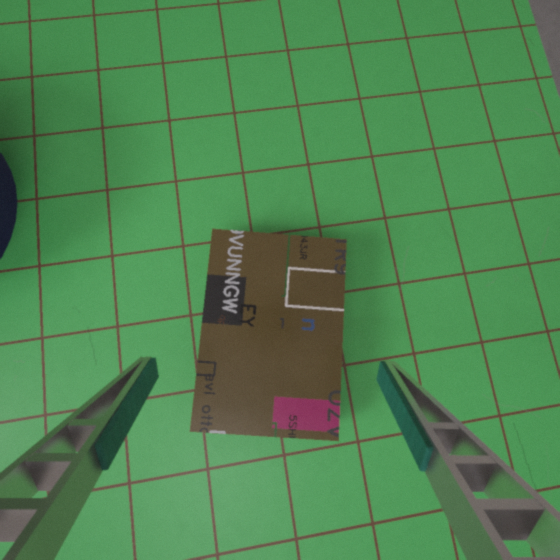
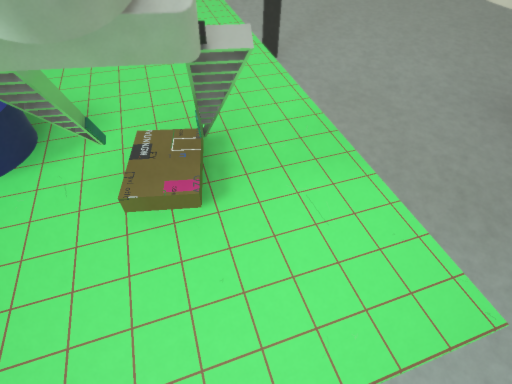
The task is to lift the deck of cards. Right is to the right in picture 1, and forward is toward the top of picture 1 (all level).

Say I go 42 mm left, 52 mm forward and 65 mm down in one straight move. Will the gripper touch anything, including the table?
Yes.
